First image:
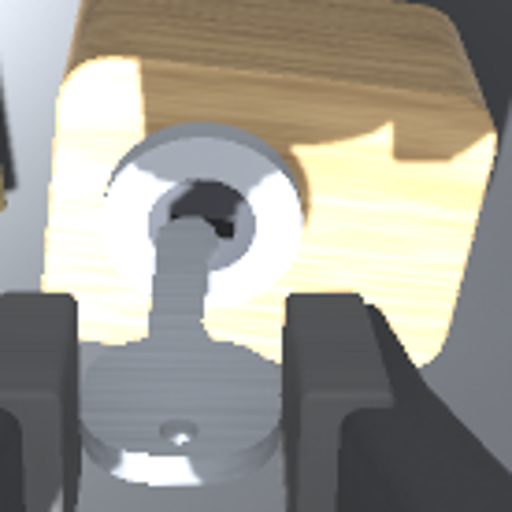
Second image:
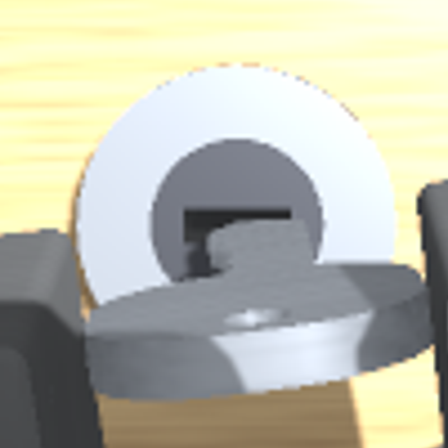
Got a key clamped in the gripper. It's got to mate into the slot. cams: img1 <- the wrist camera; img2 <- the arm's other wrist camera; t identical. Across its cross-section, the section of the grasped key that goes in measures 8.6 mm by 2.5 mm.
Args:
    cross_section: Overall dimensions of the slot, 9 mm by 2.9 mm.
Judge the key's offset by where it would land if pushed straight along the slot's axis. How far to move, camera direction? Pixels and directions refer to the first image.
0.9 mm away from the camera.
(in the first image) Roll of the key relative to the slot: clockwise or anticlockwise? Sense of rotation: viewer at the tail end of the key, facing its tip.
anticlockwise
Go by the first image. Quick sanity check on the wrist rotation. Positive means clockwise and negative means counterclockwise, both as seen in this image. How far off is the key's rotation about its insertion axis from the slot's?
-7°
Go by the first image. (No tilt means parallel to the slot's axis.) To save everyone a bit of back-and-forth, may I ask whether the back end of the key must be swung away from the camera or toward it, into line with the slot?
Away
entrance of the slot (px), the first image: (201, 226)
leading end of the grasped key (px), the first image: (191, 225)
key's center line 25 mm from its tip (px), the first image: (185, 330)
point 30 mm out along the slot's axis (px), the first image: (199, 363)
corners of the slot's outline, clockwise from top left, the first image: (169, 213), (236, 221), (233, 239), (166, 232)
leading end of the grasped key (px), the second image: (254, 235)
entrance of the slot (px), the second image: (237, 225)
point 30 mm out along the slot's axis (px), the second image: (227, 270)
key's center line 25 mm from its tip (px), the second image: (256, 286)
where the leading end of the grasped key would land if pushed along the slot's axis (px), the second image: (254, 233)
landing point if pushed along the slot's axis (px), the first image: (191, 220)
